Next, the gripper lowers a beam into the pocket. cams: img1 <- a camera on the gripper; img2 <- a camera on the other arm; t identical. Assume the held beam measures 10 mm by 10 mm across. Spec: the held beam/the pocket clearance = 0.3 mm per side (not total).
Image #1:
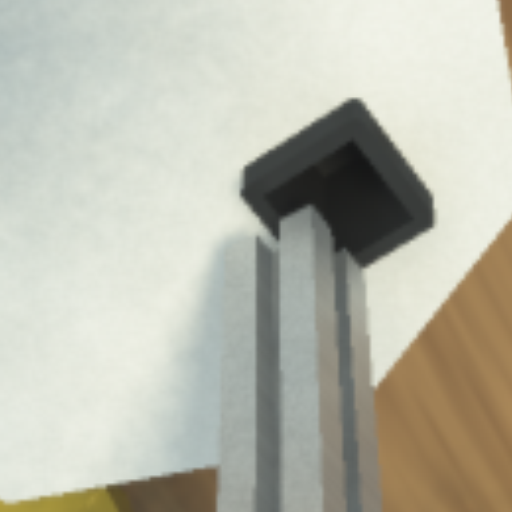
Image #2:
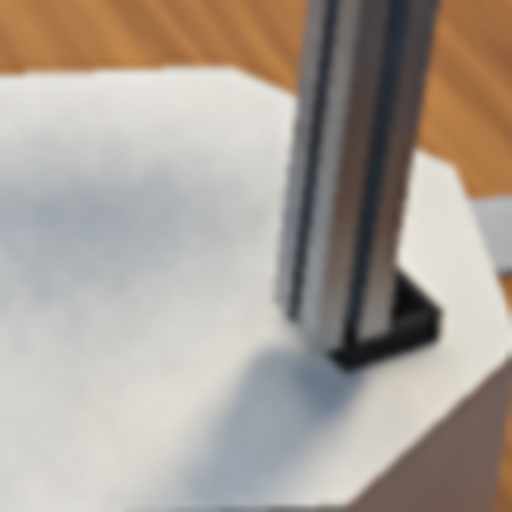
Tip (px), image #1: (295, 261)
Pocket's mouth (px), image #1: (338, 207)
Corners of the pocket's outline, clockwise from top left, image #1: (262, 196), (353, 139), (414, 219), (325, 272)
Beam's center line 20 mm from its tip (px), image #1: (298, 398)
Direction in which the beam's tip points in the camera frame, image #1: [-0.04, -0.68, 0.74]
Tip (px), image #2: (329, 316)
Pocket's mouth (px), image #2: (366, 296)
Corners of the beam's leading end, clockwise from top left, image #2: (272, 300), (345, 278), (386, 332), (312, 355)
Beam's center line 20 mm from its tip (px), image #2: (346, 191)
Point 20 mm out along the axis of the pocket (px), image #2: (381, 160)
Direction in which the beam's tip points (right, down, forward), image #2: [-0.03, 0.73, 0.69]
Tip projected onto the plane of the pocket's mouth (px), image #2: (328, 321)
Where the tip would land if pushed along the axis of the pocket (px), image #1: (295, 257)

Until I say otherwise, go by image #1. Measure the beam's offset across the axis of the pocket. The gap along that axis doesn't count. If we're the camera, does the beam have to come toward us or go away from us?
toward us

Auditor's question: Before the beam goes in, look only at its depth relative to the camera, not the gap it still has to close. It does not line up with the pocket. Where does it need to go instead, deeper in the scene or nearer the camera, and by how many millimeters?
Nearer the camera, 6 mm

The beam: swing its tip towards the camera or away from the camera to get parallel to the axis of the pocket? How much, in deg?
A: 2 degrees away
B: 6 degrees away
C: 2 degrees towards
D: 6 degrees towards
B

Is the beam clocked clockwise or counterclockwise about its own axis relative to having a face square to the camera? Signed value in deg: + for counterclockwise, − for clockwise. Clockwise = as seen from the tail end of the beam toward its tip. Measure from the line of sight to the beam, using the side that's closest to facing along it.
+31

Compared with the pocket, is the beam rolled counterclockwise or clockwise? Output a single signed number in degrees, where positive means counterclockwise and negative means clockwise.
-3
